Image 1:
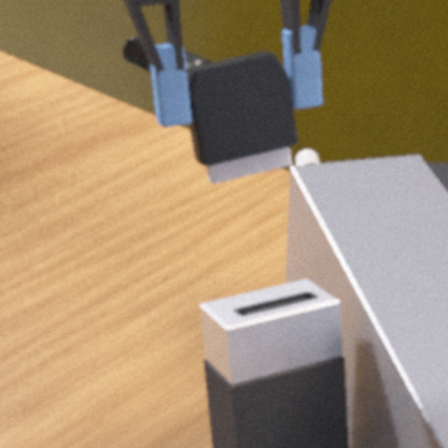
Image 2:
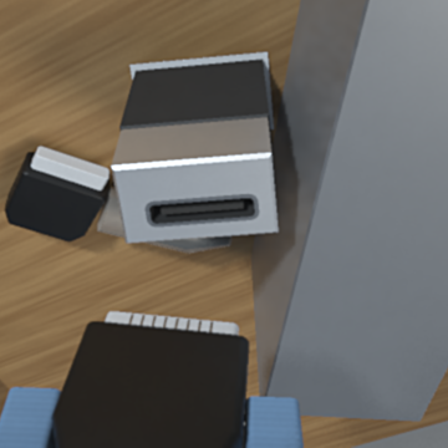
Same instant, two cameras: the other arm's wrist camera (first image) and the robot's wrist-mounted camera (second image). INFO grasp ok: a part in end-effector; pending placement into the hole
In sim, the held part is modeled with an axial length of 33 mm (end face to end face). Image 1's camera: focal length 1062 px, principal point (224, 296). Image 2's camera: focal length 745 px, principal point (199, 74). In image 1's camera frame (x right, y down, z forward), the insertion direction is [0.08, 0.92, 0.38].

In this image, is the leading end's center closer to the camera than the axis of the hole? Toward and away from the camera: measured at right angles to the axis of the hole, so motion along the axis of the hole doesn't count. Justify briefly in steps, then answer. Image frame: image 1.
Image 1: leading end at (250, 173), hole at (276, 303)
Image 2: leading end at (172, 327), hole at (202, 210)
Let g be the gap along the axis, d the offset away from image 1's camera, and s the offset to the right in image 1
s ≈ -4.8 mm
In image 1 it looks 39.4 mm out along the axis: 0.92 g + 0.39 d = 39.4
In image 2 it looks 22.0 mm out along the axis: 0.56 g - 0.8 d + 0.2 s = 22.0
Solving: g = 42.4 mm, d = 1.0 mm
Answer: No
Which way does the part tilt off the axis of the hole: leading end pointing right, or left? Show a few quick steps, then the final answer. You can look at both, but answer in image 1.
Leading end at (250, 173)
30 mm back along its center line: (232, 73)
If it were straight, that would be at (242, 72)
The difference has a component of 9.8 px left
At about 3.5 px/mm, that's 9.8 / 3.5 = 2.8 mm
Its rear end leans asin(2.8 / 30) = 5° that way, so its leading end points right
Answer: Right
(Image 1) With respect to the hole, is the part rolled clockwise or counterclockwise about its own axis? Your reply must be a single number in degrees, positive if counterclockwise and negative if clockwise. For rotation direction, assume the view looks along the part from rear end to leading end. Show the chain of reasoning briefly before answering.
Across its leading end, its midline runs from (210, 182) to (290, 163)
Matched to the hole, that would run from (211, 184) to (288, 162)
So it's rolled about 7° clockwise
Answer: -7
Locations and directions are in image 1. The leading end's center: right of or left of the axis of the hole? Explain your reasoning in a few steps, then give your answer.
Leading end at (250, 173), hole at (276, 303)
Gap along the axis ≈ 42.3 mm
Pushed straight in, it lands at (260, 303)
Its miss has a component of 15.4 px left
Scale that way ≈ 3.22 px/mm
Offset = 15.4 / 3.22 = 4.8 mm
Answer: Left
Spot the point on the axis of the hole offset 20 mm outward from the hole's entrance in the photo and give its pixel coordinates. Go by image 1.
(271, 243)
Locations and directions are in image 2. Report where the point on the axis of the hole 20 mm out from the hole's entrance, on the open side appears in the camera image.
(199, 263)
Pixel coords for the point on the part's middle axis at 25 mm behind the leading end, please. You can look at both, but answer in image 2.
(148, 433)
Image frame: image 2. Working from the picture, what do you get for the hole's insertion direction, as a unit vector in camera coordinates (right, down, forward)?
[0.03, -0.40, 0.91]
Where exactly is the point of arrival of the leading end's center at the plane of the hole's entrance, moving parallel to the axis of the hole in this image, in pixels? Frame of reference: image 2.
(184, 202)
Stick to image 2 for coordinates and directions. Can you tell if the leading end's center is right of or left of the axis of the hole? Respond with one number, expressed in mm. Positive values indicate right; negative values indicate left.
-4.4
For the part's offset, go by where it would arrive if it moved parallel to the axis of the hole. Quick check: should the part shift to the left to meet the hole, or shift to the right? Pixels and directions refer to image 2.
It should shift to the right.
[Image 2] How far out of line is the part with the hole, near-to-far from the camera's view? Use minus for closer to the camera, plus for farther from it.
-2.0 mm
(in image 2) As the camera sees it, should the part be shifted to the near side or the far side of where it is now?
the far side
